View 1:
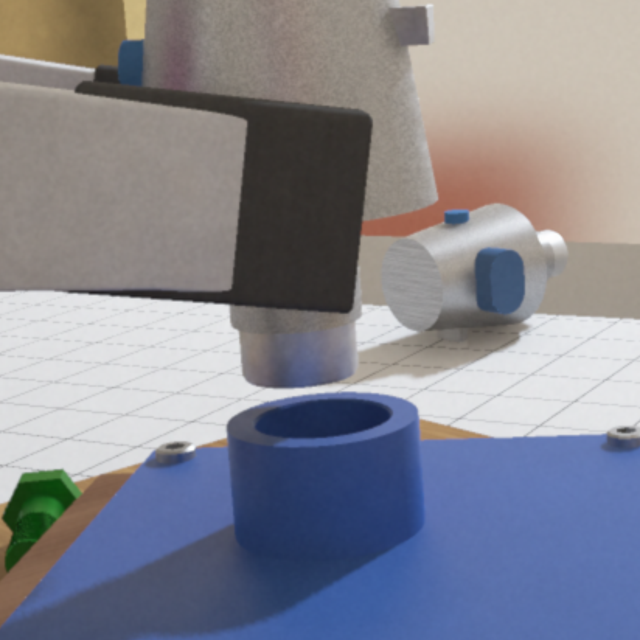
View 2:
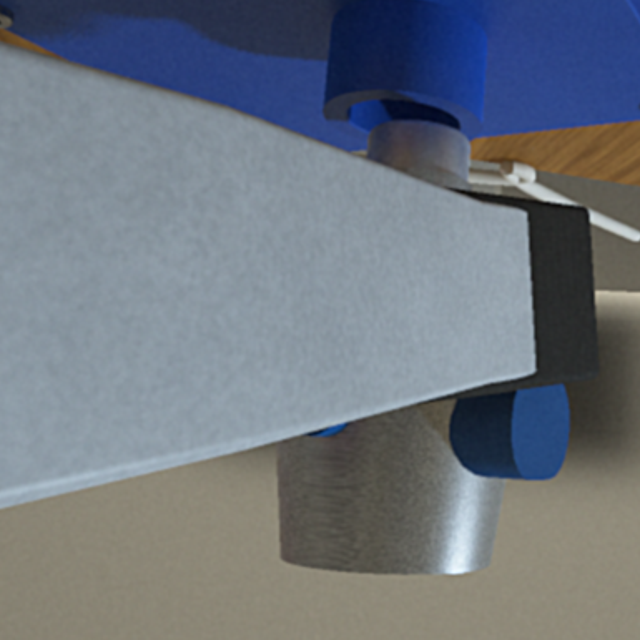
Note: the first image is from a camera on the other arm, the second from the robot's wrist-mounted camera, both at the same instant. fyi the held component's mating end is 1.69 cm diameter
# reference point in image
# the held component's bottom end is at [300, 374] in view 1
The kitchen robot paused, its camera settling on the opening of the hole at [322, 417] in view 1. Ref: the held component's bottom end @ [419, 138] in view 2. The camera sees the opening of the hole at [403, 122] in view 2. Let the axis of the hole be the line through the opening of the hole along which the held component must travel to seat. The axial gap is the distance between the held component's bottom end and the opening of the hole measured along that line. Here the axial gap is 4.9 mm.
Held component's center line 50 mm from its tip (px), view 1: [274, 27]
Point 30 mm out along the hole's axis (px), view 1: [307, 208]
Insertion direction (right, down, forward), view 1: [0.05, 0.98, 0.17]
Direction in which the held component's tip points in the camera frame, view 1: [0.05, 0.98, 0.17]
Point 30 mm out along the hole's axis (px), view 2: [389, 292]
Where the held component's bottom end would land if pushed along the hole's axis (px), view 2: [421, 110]
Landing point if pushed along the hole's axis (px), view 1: [303, 406]

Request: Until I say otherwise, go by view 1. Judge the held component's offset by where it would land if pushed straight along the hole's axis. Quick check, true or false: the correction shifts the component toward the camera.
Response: True

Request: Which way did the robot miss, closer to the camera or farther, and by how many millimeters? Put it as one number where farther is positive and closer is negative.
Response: +6.6 mm

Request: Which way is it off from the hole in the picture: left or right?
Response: Left
